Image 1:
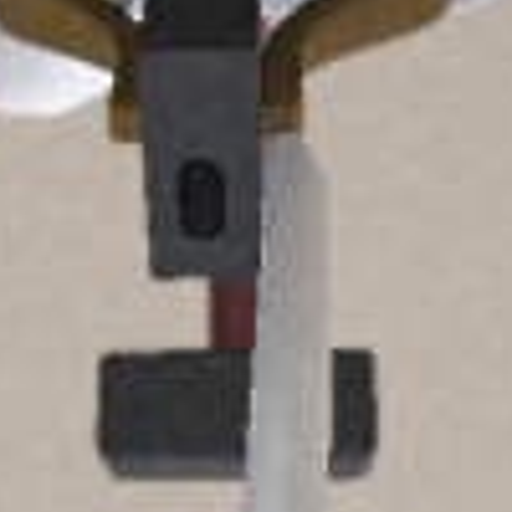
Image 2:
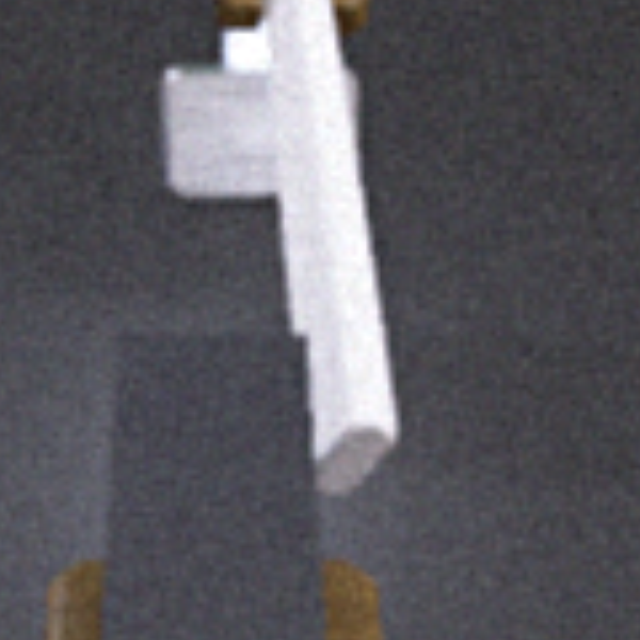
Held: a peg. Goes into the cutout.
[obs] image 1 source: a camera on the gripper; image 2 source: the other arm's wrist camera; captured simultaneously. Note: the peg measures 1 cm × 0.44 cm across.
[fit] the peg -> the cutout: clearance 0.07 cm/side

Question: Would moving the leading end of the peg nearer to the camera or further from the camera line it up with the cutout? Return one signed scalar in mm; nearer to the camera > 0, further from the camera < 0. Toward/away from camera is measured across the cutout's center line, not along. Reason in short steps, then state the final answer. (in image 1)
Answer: Image 1: tip at (299, 166), cutout at (201, 200)
Image 2: tip at (351, 461), cutout at (211, 434)
Let g be the gap along the axis, d the offset away from image 1's camera, and s the offset to the right in image 1
s ≈ 11.2 mm
In image 1 it looks -4.7 mm out along the axis: 0.48 g + 0.87 d - 0.06 s = -4.7
In image 2 it looks -2.2 mm out along the axis: 0.73 g + 0.68 d + 0.03 s = -2.2
Solving: g = 1.7 mm, d = -5.6 mm
=> -5.6
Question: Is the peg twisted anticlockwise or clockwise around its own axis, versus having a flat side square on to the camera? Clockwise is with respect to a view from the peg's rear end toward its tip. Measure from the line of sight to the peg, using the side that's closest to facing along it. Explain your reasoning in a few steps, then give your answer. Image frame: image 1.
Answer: Across its tip, its midline runs from (286, 172) to (312, 161)
Square to the camera, that would run from (284, 166) to (313, 167)
So it's rolled about 28° anticlockwise
=> Anticlockwise
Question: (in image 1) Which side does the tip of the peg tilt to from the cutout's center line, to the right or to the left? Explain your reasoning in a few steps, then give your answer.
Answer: Tip at (299, 166)
50 mm back along its center line: (290, 439)
If it were straight, that would be at (308, 432)
The difference has a component of 18.0 px to the left
At about 11.42 px/mm, that's 18.0 / 11.42 = 1.6 mm
Its rear end leans asin(1.6 / 50) = 2° that way, so its tip points to the right
=> Right
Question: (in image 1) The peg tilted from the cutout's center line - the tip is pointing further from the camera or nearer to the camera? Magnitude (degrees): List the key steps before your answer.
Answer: If it were straight, the peg would be seen about 28° from end-on
It's seen about 28° from end-on
Its rear end leans 28 - 28 = 0°
=> 0°
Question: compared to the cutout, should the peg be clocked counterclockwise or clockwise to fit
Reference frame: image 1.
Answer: clockwise
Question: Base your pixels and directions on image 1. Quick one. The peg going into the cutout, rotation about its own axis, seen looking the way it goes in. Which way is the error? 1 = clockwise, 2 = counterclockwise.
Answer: 2
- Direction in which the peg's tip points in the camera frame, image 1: [0.04, -0.66, 0.75]
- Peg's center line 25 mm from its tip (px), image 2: (326, 256)
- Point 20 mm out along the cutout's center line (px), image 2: (211, 265)
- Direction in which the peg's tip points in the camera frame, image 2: [0.03, 0.78, -0.62]
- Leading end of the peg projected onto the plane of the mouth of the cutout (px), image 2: (353, 480)
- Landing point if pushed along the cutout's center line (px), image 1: (298, 158)
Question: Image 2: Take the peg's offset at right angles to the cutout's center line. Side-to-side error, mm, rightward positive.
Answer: 11.1 mm
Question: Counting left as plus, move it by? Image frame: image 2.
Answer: 11.1 mm
